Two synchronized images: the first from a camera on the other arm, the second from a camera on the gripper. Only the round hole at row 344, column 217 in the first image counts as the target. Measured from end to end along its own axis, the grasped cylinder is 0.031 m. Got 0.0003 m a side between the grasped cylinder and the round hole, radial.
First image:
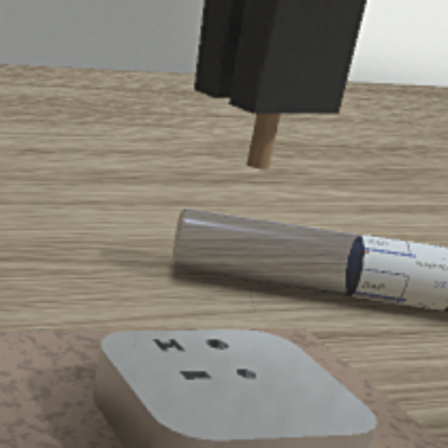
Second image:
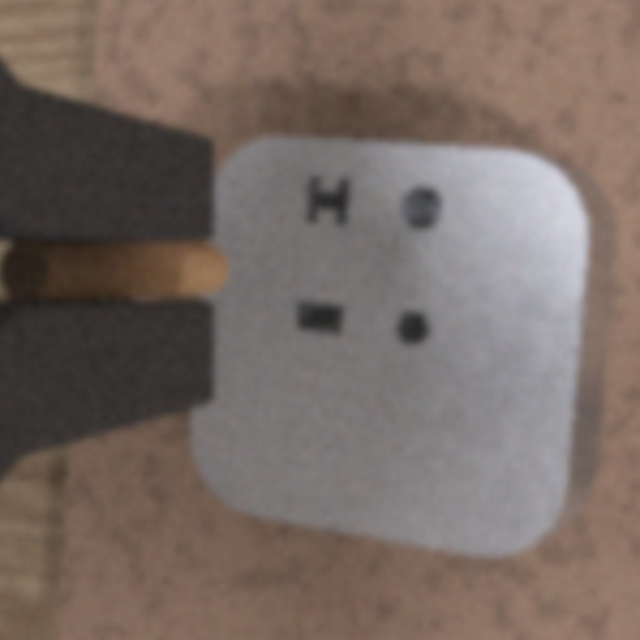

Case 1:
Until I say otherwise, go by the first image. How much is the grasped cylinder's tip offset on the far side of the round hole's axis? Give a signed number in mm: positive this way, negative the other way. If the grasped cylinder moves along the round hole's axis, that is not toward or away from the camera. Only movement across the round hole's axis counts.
-8.2
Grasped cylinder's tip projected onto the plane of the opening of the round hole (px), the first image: (217, 357)
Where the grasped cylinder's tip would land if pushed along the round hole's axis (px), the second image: (392, 260)
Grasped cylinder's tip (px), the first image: (257, 166)
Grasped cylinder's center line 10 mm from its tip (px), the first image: (266, 124)
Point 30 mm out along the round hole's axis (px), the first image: (240, 235)
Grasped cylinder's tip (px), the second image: (206, 268)
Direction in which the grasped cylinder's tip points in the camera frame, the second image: [0.43, -0.01, 0.90]
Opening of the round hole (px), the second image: (422, 208)
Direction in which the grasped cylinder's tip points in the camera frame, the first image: [-0.11, 0.93, 0.34]
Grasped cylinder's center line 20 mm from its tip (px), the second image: (98, 270)
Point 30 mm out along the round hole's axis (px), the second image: (325, 203)
